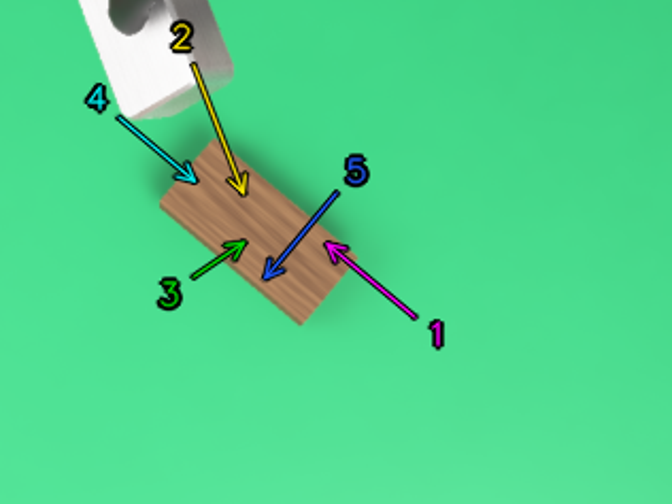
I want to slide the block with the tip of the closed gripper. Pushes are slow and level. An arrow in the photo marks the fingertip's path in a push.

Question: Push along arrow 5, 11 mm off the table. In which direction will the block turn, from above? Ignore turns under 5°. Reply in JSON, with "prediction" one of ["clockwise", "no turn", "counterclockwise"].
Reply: {"prediction": "clockwise"}
